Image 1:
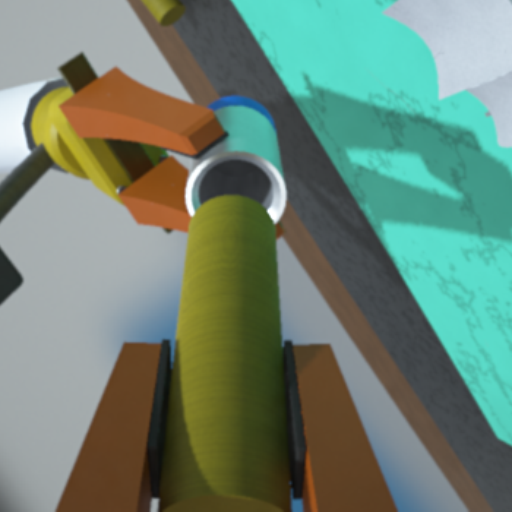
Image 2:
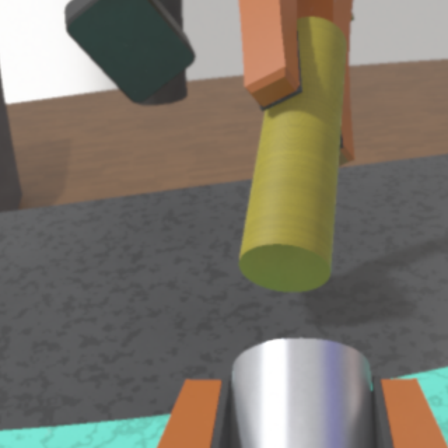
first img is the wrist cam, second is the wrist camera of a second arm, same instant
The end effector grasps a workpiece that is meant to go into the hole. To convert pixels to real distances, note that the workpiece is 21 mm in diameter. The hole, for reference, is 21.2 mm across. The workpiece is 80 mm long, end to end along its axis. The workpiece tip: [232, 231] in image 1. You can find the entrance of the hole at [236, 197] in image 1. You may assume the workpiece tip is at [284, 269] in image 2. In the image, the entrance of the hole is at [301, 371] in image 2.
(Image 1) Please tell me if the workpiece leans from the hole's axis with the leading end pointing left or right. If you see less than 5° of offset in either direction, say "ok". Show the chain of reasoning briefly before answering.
Leading end at [232, 231]
50 mm back along its center line: [227, 388]
If it were straight, that would be at [232, 365]
The difference has a component of 5.5 px left
At about 5.55 px/mm, that's 5.5 / 5.55 = 1.0 mm
Its back end leans asin(1.0 / 50) = 1° that way, so its leading end points right
Answer: ok

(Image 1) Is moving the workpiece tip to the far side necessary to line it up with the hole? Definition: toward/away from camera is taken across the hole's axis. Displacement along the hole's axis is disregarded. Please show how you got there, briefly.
Image 1: leading end at [232, 231], hole at [236, 197]
Image 2: leading end at [284, 269], hole at [301, 371]
Let g be the gap along the axis, d the offset away from image 1's camera, and s the offset to the right in image 1
s ≈ -1.1 mm
In image 1 it looks 8.3 mm out along the axis: 0.44 g + 0.9 d + 0.01 s = 8.3
In image 2 it looks 23.2 mm out along the axis: 0.89 g + 0.22 d - 0.39 s = 23.2
Solving: g = 26.5 mm, d = -3.7 mm
Answer: yes

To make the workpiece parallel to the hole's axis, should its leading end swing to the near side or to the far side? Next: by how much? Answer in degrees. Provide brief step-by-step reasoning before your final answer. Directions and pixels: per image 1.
Leading end at [232, 231]
50 mm back along its center line: [227, 388]
If it were straight, that would be at [232, 365]
The difference has a component of 24.2 px to the far side
At about 4.11 px/mm, that's 24.2 / 4.11 = 5.9 mm
Its back end leans asin(5.9 / 50) = 7° that way, so its leading end points to the near side
Answer: 7° to the far side
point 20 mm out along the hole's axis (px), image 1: [236, 231]
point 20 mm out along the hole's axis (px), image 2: [300, 290]
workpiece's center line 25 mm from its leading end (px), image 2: [294, 183]
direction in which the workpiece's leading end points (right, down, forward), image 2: [-0.07, 0.78, -0.62]
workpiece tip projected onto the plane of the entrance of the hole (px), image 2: [283, 373]
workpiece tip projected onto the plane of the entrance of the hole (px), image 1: [232, 185]
